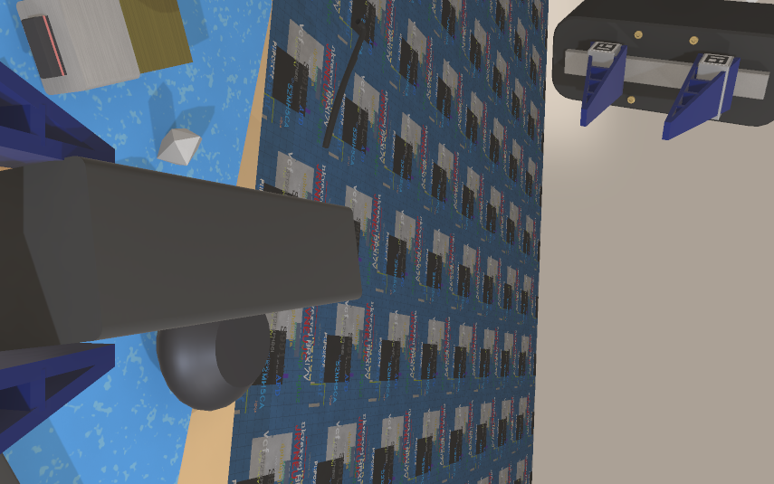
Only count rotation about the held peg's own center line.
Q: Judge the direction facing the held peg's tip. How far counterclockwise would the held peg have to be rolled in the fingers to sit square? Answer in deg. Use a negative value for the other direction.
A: 7
